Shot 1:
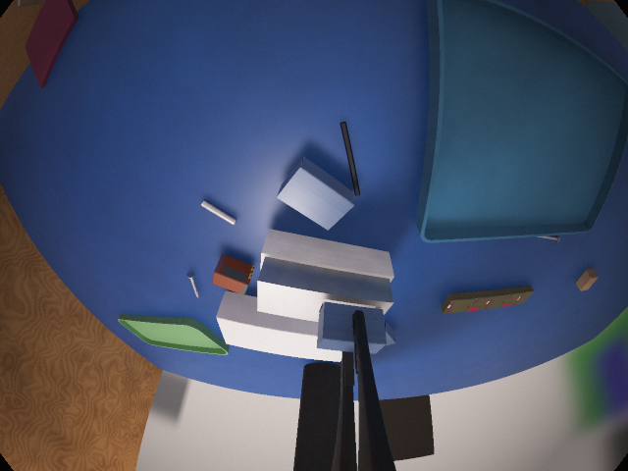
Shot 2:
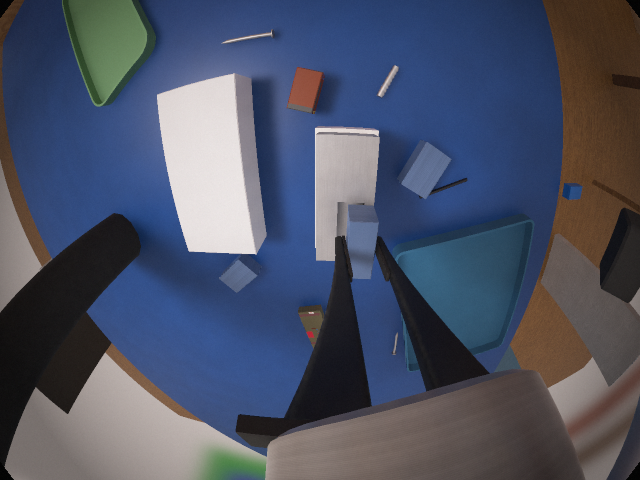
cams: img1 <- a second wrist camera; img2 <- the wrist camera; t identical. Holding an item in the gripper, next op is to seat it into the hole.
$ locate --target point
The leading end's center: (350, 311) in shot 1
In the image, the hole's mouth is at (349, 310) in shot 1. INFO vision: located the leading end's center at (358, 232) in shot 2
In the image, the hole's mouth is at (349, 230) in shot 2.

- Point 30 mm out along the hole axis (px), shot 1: (350, 352)
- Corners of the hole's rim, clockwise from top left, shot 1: (324, 299), (381, 307), (372, 319), (318, 312)
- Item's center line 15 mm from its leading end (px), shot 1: (351, 333)
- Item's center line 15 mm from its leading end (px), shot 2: (360, 244)
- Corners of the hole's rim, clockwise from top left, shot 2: (337, 201), (364, 203), (359, 255), (335, 254)
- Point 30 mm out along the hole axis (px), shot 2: (350, 255)
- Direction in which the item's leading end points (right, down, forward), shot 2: [0.08, -0.50, 0.86]
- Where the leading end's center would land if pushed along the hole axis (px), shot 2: (358, 228)
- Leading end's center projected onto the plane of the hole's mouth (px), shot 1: (350, 305)
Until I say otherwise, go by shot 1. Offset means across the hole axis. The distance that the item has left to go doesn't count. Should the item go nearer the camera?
No
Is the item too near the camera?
Yes
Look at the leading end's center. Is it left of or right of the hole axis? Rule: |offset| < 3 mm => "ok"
ok
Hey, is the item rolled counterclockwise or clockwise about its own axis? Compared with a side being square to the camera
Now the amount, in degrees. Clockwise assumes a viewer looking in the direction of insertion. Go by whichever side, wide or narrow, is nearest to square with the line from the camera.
19 deg clockwise
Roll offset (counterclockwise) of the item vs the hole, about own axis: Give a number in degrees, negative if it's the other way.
0
